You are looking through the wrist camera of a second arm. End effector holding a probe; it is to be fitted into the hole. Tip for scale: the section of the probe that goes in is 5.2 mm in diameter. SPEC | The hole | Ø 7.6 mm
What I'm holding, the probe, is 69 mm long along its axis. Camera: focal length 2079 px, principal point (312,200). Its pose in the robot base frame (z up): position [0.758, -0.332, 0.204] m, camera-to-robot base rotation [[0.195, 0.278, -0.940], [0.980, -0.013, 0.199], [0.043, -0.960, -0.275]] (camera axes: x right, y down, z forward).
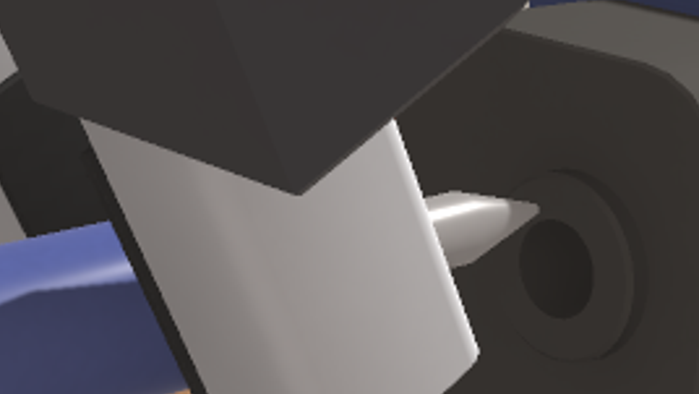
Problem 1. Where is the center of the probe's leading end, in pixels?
(535,208)
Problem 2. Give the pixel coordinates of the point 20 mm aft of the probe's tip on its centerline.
(329,260)
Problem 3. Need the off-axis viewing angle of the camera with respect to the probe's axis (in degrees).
45
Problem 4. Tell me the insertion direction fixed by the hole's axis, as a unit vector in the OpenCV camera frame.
[0.76, -0.15, 0.63]
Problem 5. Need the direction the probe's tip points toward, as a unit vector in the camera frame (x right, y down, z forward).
[0.76, -0.17, 0.63]
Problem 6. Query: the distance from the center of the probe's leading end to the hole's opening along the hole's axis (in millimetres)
2.6
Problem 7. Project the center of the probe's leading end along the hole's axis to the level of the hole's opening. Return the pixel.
(559,203)
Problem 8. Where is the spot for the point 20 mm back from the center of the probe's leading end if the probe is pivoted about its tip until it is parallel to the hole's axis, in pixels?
(328,253)
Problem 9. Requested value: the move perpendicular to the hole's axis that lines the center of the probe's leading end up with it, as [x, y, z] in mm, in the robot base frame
[0.1, 0.1, -5.1]
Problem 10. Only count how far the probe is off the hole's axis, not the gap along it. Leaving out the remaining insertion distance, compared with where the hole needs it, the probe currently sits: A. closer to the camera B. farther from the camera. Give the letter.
A
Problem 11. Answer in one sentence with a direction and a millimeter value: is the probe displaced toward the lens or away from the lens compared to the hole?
It is displaced 2.0 mm toward the lens.
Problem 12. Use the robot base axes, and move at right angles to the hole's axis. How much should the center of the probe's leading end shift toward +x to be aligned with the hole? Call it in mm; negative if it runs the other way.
0.1
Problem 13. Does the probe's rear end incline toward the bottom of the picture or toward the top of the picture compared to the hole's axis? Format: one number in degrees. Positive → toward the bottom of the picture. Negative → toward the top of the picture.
1
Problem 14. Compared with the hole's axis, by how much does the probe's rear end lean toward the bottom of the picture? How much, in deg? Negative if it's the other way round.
1
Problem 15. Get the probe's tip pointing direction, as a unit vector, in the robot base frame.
[-0.49, 0.87, 0.02]
